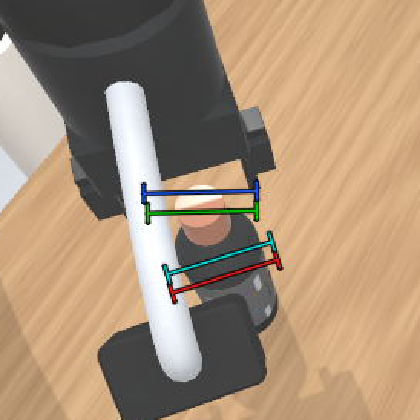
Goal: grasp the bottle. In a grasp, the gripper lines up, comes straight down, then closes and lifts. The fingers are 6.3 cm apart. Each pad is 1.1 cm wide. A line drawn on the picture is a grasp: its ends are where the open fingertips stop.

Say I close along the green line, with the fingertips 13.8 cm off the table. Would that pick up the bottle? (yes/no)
yes
